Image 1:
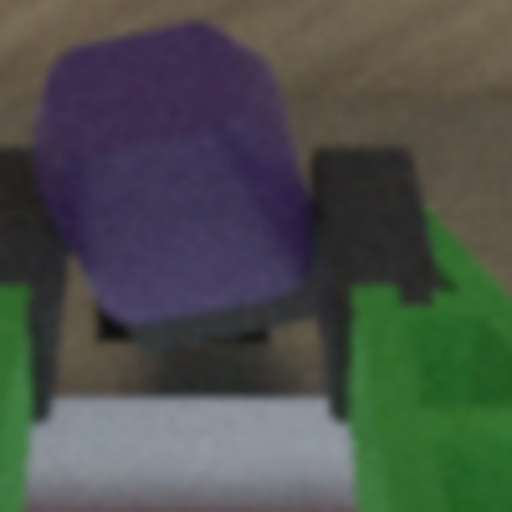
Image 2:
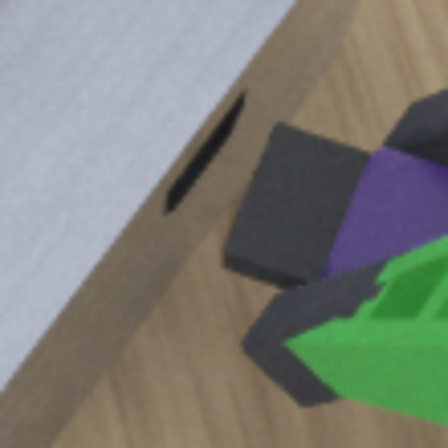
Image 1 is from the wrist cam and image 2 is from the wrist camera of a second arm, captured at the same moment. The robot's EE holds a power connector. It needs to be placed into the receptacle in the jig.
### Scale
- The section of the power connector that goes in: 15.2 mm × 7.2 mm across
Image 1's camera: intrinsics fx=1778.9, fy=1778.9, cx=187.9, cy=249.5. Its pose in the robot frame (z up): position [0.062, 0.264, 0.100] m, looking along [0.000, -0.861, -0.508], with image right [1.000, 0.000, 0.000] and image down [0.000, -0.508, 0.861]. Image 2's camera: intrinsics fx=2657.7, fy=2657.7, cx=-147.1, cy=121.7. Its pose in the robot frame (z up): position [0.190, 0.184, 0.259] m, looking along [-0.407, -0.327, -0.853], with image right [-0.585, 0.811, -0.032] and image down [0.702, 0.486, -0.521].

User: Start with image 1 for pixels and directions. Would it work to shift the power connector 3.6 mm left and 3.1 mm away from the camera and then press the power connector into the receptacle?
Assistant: Not yet. Tilt the power connector's tail end 11 degrees right and 3 degrees away from the camera, pivoting on its tip. Turn it 7 degrees clockwise, as seen from its tail end. Then make that move, and guide it straight in.
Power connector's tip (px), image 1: (224, 299)
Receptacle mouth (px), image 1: (182, 306)
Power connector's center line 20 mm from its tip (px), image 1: (178, 182)
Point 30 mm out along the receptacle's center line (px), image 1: (181, 111)
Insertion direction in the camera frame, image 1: [0.00, 0.51, 0.86]
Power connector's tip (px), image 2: (248, 199)
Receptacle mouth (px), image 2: (204, 156)
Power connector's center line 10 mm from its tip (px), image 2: (344, 233)
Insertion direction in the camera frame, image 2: [-0.81, -0.49, 0.33]
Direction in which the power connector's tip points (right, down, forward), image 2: [-0.90, -0.32, 0.28]
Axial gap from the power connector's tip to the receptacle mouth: 7.0 mm
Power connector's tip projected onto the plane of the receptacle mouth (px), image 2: (188, 165)
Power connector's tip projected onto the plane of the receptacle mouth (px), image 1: (222, 338)
